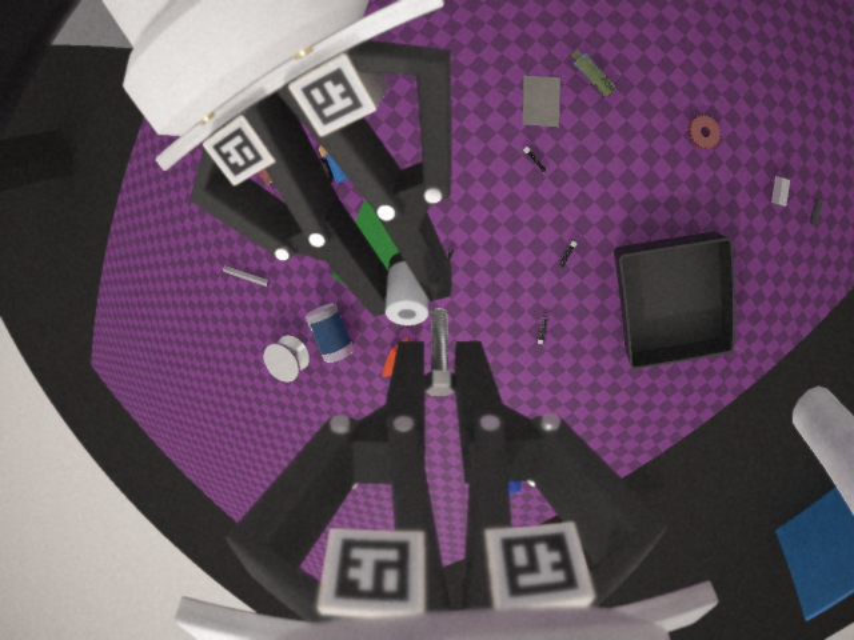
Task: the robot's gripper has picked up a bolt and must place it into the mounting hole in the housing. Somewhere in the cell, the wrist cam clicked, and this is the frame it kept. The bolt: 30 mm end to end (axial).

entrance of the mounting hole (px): (407, 314)
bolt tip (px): (439, 311)
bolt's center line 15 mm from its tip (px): (439, 349)
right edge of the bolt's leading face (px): (447, 312)
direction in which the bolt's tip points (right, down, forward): [0.01, -0.85, 0.52]
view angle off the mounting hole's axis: 56°
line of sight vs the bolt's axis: 57°
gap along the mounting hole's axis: 0.2 mm
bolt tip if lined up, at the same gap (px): (407, 314)
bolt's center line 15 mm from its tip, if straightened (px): (440, 349)
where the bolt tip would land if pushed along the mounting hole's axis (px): (439, 311)
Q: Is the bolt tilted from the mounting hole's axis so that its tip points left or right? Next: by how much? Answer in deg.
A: 1° right
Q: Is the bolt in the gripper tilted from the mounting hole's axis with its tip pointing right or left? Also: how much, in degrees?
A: 1° right
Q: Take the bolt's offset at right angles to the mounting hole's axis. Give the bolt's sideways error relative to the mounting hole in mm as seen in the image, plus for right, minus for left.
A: +11.4 mm
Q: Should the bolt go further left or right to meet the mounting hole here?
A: left
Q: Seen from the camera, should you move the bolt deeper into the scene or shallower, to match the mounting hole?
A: Deeper
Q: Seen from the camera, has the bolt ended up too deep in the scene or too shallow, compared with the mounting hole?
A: Too shallow
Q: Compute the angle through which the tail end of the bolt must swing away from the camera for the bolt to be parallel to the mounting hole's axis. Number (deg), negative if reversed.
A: -2
